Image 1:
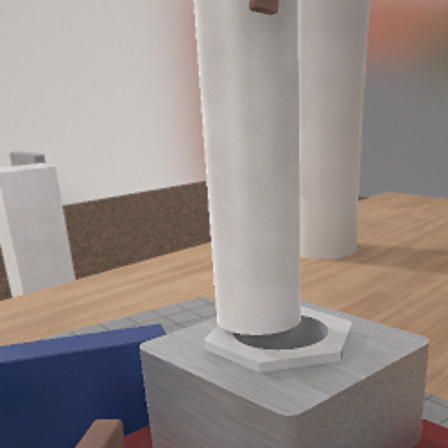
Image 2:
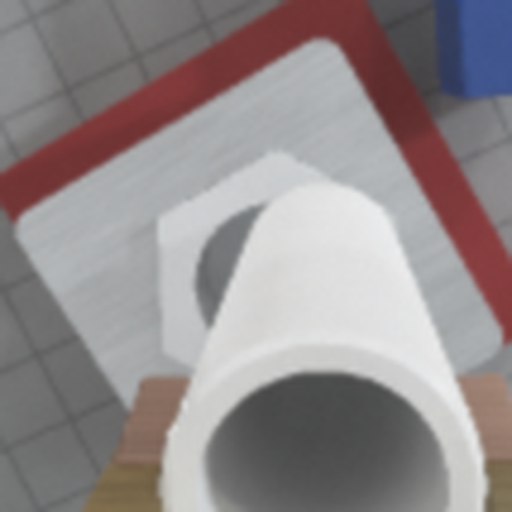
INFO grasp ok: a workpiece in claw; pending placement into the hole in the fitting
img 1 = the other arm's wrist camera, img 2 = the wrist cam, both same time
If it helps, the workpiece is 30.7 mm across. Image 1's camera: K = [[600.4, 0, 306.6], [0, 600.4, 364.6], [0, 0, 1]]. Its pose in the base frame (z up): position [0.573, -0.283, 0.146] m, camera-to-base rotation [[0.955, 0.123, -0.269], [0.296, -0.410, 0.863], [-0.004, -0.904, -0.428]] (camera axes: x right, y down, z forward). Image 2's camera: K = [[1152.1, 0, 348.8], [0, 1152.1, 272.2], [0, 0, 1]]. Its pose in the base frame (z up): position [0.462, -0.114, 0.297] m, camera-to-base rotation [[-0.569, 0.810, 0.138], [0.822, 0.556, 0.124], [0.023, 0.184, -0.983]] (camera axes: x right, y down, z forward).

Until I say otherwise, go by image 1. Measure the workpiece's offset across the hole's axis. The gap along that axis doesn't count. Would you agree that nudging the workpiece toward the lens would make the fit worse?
No
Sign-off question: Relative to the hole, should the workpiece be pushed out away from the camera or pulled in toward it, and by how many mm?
In toward the camera, 8 mm
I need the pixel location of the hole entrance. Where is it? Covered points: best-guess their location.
(280, 330)
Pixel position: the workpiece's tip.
(259, 318)
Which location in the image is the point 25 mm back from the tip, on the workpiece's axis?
(256, 251)
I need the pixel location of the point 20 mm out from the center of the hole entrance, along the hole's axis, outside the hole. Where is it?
(279, 276)
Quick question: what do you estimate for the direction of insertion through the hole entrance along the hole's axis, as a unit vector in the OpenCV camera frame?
[0.00, 0.90, 0.43]
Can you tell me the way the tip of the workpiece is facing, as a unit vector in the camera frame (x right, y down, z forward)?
[0.00, 0.90, 0.43]
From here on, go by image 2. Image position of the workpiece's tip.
(322, 259)
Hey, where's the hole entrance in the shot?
(278, 285)
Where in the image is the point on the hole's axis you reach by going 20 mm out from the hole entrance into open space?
(274, 305)
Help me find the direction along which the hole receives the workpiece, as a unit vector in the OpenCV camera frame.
[-0.02, -0.18, 0.98]
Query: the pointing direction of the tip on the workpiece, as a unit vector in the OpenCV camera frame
[-0.02, -0.18, 0.98]
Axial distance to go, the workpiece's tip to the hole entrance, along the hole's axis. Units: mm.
2 mm
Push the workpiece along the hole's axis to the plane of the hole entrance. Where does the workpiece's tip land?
(322, 257)
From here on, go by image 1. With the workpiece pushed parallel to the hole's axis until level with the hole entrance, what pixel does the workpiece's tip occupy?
(259, 323)
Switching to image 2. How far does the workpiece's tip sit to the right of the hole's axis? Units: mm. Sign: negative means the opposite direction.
9
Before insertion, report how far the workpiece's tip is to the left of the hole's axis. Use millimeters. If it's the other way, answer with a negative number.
-9
